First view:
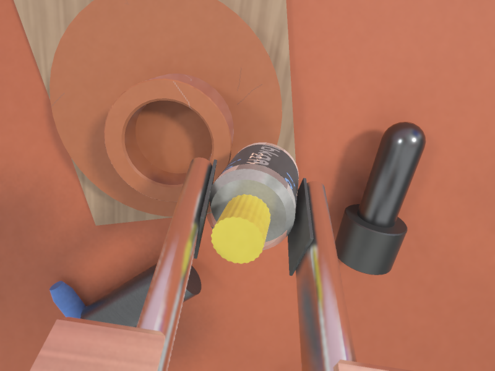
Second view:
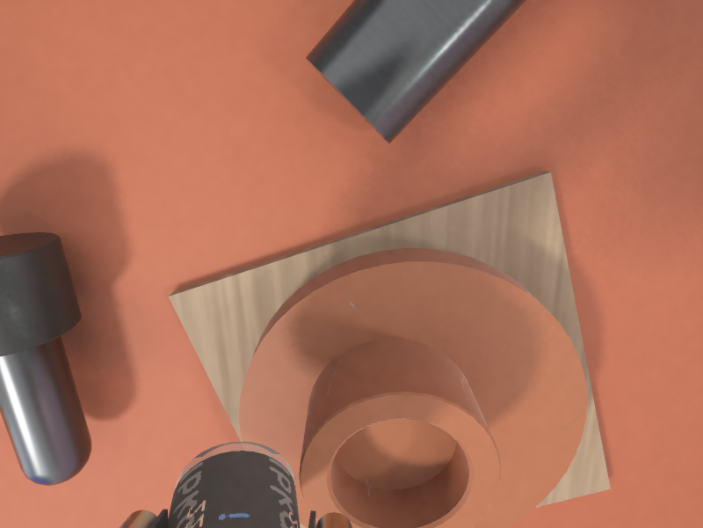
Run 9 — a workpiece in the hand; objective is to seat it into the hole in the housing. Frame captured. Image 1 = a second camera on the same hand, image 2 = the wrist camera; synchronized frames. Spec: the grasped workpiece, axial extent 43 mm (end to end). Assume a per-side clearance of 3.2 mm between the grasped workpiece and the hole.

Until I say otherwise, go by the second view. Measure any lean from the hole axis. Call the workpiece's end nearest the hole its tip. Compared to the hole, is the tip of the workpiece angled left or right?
Left.
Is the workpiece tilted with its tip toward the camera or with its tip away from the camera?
It's tilted 2° with its tip away from the camera.
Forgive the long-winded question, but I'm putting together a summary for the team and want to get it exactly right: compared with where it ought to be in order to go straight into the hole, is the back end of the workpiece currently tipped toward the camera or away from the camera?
Toward
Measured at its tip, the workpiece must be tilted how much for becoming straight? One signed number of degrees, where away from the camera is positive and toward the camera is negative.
-2°
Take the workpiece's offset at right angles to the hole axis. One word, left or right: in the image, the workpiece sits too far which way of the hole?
left
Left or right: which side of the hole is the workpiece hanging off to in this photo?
left
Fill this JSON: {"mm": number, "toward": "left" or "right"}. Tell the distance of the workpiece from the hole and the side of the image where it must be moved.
{"mm": 33.8, "toward": "right"}
